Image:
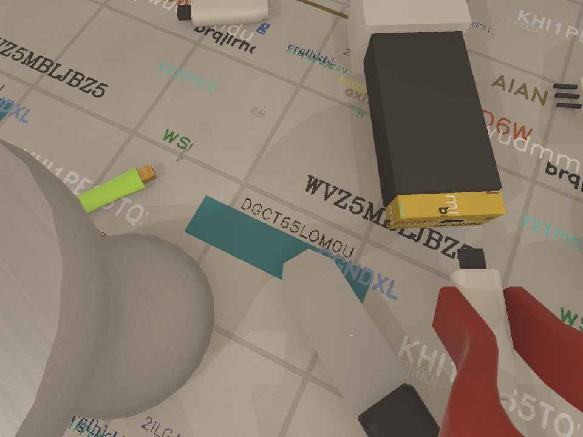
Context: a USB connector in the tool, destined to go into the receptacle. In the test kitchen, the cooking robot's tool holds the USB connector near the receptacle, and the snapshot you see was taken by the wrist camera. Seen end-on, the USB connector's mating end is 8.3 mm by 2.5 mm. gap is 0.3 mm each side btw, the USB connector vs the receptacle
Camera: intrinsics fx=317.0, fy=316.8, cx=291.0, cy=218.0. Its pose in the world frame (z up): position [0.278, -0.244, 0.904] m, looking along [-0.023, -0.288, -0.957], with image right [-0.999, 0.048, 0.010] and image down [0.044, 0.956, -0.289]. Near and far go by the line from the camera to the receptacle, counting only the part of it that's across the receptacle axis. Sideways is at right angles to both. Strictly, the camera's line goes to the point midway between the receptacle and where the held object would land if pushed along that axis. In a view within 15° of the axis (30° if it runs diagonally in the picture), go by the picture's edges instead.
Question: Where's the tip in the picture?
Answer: (469, 249)
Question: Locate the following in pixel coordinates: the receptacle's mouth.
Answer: (451, 221)
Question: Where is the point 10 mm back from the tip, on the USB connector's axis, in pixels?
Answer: (475, 279)
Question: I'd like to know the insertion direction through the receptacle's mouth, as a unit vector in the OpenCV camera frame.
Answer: [-0.05, -0.96, 0.29]
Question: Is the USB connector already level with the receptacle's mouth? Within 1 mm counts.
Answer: no
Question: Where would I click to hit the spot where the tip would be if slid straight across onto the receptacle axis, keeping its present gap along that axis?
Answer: (457, 251)
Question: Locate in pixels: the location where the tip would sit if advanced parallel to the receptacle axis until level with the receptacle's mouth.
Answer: (463, 217)
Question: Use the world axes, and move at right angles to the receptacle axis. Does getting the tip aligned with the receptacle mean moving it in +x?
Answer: yes
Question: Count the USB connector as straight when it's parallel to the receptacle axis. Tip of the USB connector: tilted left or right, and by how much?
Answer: Right by 2.4°
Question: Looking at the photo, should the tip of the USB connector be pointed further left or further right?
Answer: It should be pointed further left.
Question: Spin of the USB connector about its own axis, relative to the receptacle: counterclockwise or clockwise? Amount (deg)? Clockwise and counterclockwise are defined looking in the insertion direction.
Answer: 0.6° counterclockwise
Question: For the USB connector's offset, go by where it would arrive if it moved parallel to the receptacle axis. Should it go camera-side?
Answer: No.
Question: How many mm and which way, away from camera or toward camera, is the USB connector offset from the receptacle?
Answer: 2 mm toward the camera.
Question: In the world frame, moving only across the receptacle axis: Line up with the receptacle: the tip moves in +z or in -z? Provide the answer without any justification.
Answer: -z
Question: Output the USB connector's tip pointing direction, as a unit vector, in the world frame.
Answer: [-0.05, -1.00, 0.00]
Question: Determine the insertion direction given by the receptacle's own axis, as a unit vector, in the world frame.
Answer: [0.00, -1.00, 0.00]
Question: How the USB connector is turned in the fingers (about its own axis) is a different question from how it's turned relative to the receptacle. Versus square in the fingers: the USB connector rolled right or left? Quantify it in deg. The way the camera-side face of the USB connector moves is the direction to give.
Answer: 0.0°
